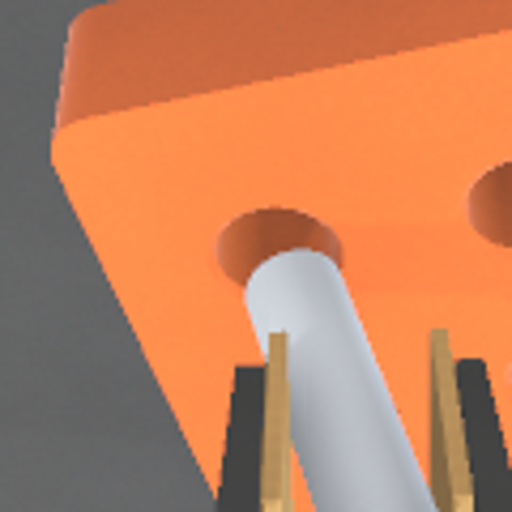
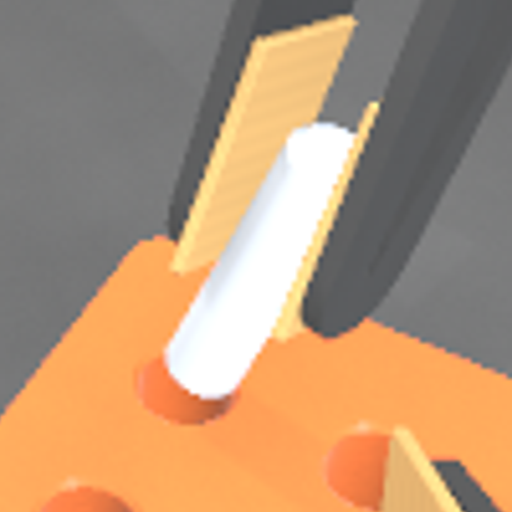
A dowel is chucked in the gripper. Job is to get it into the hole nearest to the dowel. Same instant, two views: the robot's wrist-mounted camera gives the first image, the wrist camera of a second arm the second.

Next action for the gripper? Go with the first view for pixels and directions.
Swing the dowel's tail end 12.6° left and 7.8° away from the camera, pivoting on its tip. Shift the dowel 1.5 mm left. Then slide it straight in.
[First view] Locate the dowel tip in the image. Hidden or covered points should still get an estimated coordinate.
[291, 283]
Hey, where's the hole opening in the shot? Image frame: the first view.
[275, 258]
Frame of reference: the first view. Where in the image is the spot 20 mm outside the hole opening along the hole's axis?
[273, 413]
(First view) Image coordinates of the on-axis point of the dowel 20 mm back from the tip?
[341, 418]
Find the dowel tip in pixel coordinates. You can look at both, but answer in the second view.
[199, 370]
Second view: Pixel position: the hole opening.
[186, 382]
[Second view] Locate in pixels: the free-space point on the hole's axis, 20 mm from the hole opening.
[204, 269]
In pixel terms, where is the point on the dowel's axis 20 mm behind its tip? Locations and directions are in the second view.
[263, 266]
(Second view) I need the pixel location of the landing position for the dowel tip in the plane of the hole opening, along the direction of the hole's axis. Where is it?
[196, 389]
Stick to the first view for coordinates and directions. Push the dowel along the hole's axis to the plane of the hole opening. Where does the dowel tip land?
[291, 257]
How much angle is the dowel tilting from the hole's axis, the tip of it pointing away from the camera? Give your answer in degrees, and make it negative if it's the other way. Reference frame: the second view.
1.2
